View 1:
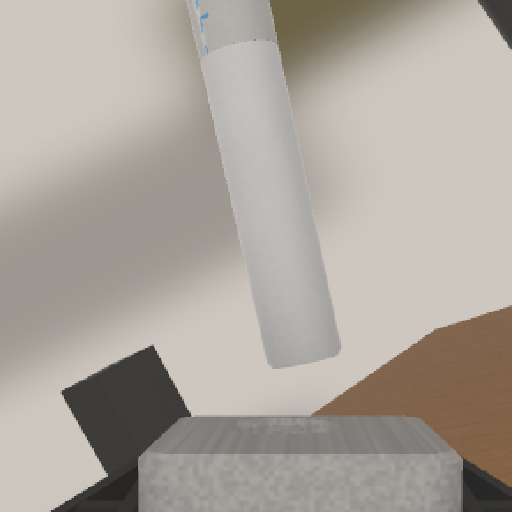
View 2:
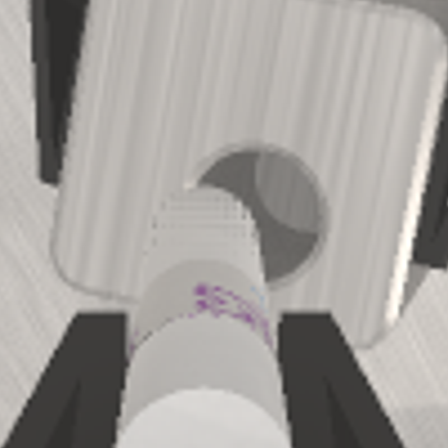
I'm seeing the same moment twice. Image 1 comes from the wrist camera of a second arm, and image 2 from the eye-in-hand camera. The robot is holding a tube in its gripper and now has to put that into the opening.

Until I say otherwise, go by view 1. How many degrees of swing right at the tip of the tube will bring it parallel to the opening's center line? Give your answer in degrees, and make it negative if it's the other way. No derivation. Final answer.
-12
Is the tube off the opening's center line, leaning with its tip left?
no
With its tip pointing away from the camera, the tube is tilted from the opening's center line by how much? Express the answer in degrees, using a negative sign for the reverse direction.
1
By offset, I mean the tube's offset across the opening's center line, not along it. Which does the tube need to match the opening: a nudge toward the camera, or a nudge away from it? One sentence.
It needs a nudge toward the camera.
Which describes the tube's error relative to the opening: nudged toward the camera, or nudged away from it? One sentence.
It's nudged away from the camera.
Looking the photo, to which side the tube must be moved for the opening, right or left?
Left
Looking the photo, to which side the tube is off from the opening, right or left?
Right
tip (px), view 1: (305, 361)
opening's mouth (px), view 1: (282, 425)
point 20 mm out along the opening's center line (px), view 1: (282, 280)
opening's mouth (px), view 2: (253, 217)
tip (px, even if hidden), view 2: (203, 237)
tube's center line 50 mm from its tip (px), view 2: (203, 347)
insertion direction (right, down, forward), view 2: [0.21, -0.16, 0.96]
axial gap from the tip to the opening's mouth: 9 mm
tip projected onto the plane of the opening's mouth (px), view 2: (221, 225)
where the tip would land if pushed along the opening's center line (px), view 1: (305, 424)
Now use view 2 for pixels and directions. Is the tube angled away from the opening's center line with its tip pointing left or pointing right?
left
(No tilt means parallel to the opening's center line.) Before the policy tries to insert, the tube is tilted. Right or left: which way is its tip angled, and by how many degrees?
Left, 12 degrees
